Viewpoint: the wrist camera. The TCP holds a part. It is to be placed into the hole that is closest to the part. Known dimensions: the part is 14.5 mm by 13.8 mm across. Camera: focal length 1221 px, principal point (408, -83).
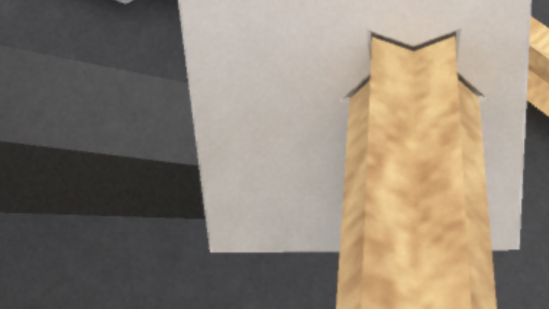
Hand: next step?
It's lined up and straight, so push it straight in.
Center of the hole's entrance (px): (413, 81)
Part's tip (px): (413, 82)
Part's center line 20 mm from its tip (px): (415, 210)
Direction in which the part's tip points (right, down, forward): [0.00, -0.50, 0.86]
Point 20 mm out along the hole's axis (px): (415, 209)

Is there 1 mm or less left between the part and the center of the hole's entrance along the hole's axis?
Yes
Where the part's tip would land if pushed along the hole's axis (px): (413, 81)
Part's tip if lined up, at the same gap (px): (413, 82)
